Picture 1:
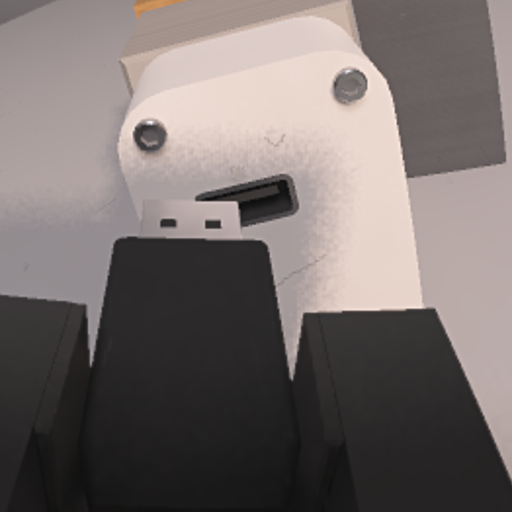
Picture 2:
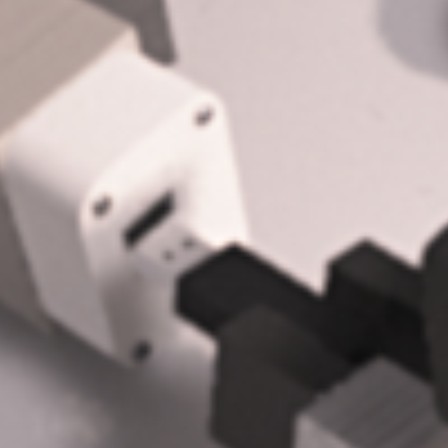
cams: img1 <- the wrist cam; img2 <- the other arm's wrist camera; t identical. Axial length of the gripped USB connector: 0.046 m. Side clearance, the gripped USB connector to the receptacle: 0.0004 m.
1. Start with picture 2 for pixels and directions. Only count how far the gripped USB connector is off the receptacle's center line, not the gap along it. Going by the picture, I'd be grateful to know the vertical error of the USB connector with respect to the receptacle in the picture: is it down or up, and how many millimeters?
Down, 3 mm
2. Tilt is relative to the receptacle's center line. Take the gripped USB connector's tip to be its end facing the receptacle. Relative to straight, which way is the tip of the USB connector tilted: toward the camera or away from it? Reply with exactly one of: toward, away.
toward
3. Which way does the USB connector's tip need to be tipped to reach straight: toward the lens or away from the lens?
Away from the lens, by 3°.
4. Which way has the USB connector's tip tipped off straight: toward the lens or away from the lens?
Toward the lens, by 3°.
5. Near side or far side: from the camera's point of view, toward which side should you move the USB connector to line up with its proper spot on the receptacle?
Far side
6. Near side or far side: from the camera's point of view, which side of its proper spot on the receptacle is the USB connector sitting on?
Near side
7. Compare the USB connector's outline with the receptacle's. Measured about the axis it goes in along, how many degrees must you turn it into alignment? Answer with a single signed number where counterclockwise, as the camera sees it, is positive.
+17 degrees
